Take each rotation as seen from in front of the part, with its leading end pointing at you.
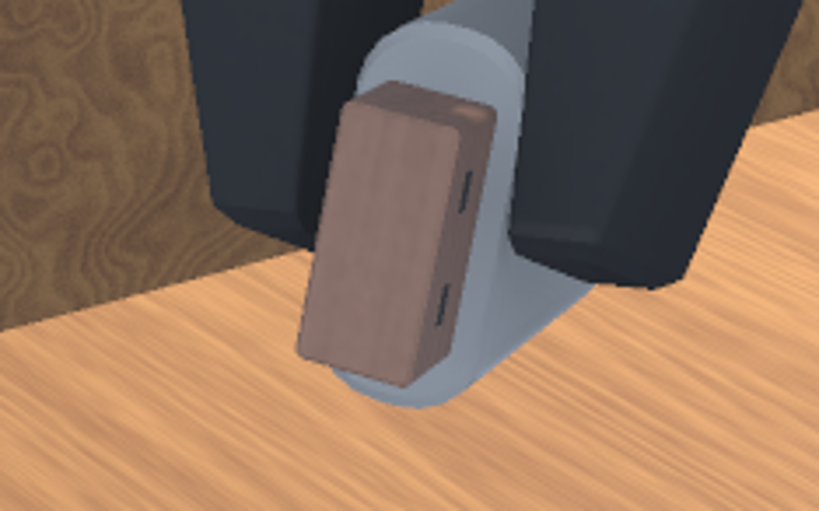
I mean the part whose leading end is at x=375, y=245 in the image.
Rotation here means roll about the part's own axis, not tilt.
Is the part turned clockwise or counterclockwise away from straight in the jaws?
clockwise

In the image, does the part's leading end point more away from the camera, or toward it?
toward

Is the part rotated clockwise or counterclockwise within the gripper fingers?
clockwise
